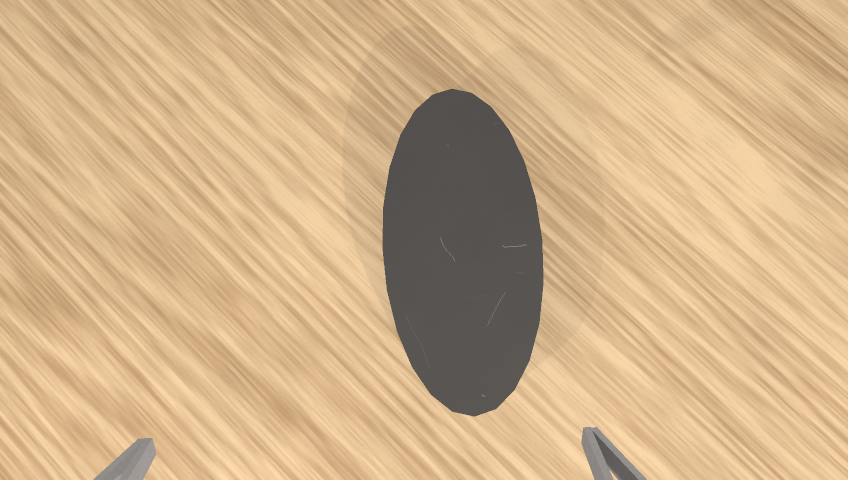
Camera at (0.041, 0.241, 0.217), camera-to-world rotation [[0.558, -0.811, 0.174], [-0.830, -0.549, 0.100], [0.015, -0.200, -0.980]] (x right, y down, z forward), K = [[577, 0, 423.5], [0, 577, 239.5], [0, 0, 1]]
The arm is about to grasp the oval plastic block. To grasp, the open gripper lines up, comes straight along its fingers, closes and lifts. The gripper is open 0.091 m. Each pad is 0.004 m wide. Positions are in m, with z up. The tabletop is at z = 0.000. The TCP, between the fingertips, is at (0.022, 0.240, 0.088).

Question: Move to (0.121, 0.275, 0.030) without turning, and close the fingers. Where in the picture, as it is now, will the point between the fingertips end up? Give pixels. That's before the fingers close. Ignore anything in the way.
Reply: (462, 109)

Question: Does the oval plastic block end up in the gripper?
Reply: No.

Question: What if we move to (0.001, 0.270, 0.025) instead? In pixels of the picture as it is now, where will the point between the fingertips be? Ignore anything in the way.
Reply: (270, 415)

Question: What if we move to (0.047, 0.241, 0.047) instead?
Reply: (427, 342)

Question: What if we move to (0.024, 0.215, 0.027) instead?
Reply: (455, 452)

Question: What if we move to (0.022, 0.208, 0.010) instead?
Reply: (465, 463)

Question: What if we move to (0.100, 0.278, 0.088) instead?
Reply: (425, 68)
